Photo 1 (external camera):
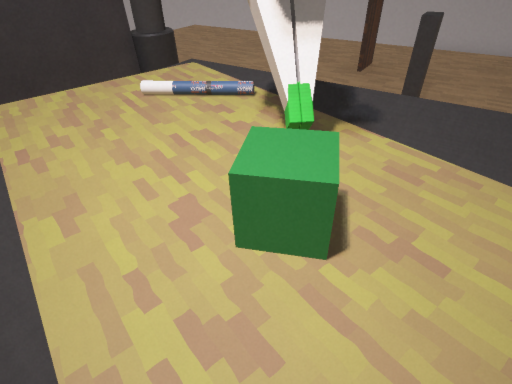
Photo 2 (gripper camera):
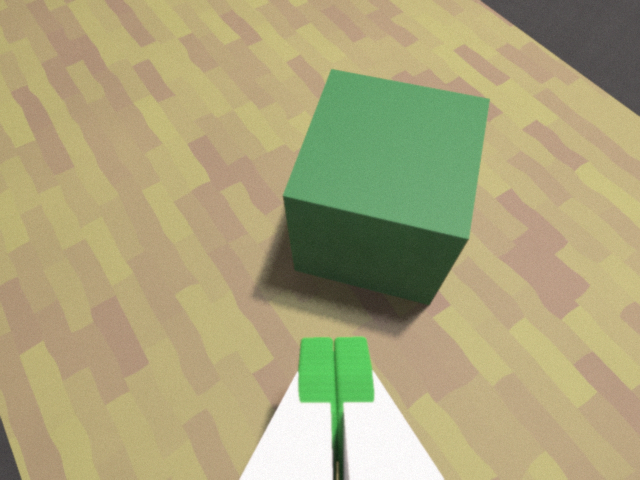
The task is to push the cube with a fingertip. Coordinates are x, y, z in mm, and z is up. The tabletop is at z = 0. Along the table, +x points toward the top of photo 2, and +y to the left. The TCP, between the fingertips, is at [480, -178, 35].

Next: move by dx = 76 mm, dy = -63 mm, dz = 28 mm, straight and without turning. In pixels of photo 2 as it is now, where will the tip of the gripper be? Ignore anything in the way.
[544, 86]

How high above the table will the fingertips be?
63 mm

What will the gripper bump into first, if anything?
The cube
